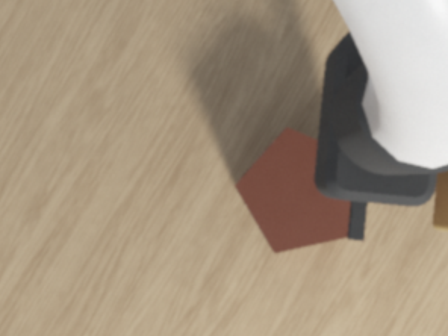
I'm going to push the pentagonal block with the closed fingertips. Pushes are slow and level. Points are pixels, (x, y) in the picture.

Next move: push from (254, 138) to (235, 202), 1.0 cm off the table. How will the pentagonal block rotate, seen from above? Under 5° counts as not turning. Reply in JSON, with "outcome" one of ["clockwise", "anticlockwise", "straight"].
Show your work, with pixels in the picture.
In the picture, it goes mostly down.
The center of mass is at (298, 191).
The push's line passes left of the center of mass.
Pushing down, left of the center of mass, turns it counterclockwise.
Answer: {"outcome": "anticlockwise"}
